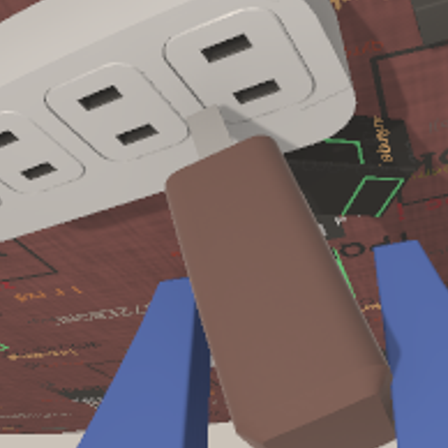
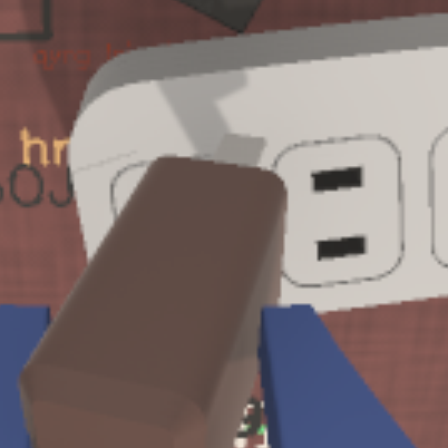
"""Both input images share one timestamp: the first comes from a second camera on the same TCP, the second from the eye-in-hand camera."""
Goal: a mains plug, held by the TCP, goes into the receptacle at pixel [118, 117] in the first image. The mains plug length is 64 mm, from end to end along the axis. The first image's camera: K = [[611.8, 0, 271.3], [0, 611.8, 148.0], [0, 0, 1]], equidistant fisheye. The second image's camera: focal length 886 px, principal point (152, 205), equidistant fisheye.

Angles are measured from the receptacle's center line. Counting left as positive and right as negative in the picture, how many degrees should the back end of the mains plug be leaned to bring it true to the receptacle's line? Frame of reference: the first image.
11°
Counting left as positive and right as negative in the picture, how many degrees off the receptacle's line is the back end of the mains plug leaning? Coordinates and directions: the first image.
-11°
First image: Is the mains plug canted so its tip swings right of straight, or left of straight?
Left
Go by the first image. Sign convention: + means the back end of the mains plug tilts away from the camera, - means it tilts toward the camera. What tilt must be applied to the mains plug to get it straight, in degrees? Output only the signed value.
+14
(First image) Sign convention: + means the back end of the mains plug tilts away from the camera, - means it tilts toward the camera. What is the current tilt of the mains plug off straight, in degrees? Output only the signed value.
-14
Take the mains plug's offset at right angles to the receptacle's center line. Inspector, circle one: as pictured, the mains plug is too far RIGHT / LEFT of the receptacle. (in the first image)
Right
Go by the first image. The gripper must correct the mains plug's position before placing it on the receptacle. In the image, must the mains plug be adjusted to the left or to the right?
To the left
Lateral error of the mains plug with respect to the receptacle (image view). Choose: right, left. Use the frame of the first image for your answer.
Right
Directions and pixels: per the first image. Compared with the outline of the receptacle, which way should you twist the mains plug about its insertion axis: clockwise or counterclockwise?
Twist it counterclockwise.
